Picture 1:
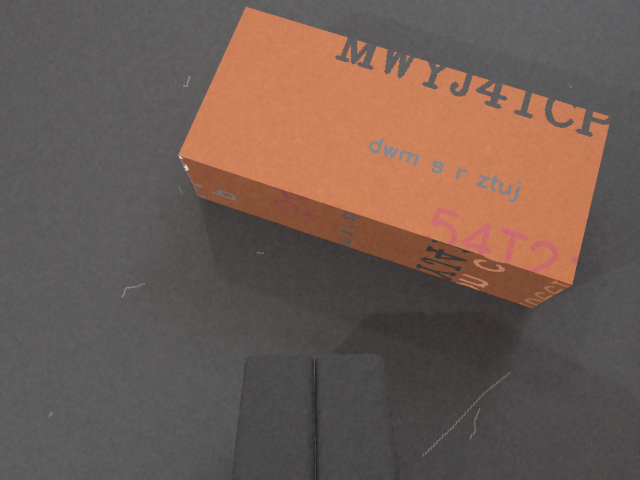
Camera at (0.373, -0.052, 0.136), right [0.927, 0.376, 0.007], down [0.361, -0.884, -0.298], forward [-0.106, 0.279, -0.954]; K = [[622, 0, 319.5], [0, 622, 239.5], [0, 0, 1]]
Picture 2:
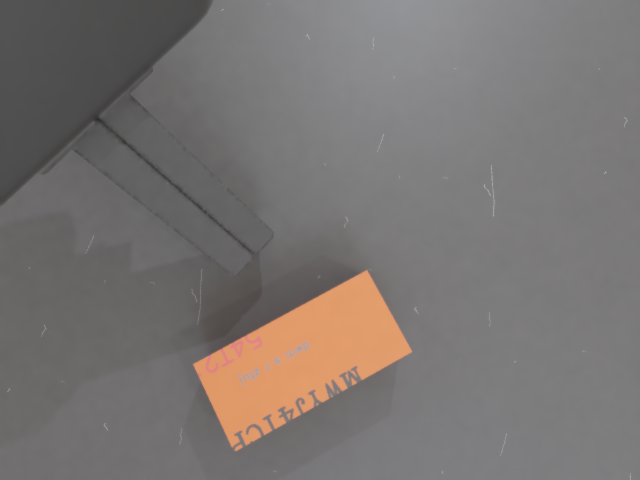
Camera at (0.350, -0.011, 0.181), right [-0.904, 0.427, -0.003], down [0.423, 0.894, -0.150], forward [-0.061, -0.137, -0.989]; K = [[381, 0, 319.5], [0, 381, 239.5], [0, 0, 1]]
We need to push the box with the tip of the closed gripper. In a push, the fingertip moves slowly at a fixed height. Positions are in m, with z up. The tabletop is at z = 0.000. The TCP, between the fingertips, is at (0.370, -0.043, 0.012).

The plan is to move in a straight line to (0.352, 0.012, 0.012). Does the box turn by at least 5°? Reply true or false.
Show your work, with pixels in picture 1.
The push goes from (314, 383) to (334, 119).
In picture 1, it goes mostly up.
The center of mass is at (390, 159).
The push's line passes left of the center of mass.
Pushing up, left of the center of mass, turns it clockwise.
Answer: true
